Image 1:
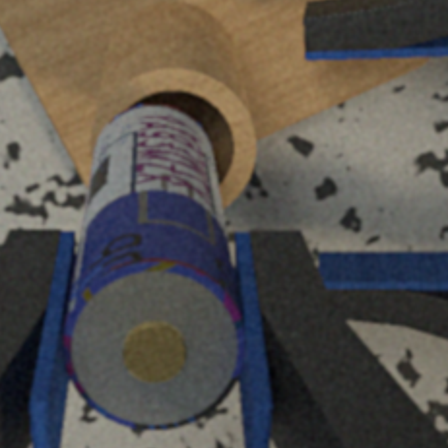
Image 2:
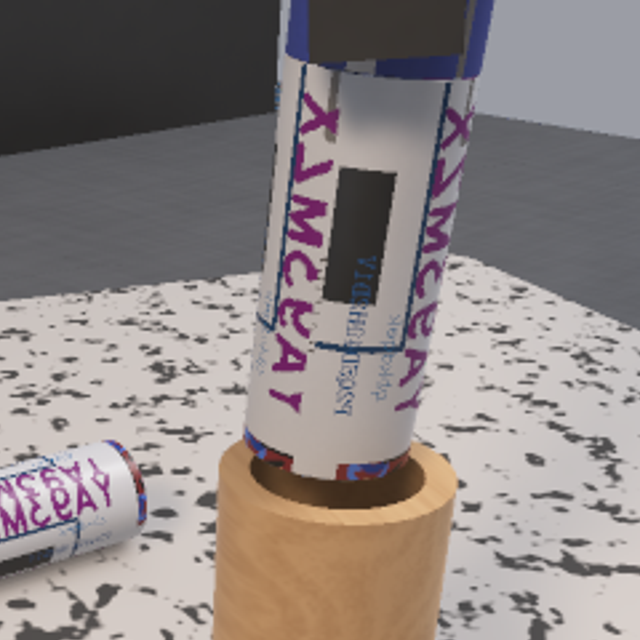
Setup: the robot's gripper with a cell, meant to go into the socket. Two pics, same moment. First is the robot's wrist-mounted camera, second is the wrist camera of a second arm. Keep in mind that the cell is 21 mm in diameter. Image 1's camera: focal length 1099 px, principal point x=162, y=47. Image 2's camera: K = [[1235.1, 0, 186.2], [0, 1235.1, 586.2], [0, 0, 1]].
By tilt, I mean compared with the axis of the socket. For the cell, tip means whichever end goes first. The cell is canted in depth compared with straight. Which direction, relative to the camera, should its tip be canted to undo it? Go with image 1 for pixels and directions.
Toward the camera

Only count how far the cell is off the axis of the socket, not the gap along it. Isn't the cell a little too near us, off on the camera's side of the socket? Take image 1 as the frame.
No

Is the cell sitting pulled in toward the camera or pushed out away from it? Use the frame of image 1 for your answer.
Pushed out away from the camera, 2 mm.

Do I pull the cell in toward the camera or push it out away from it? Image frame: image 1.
Pull it in toward the camera, 2 mm.

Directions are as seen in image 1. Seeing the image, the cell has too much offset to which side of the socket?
The left

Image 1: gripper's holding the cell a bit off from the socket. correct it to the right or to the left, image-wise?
to the right
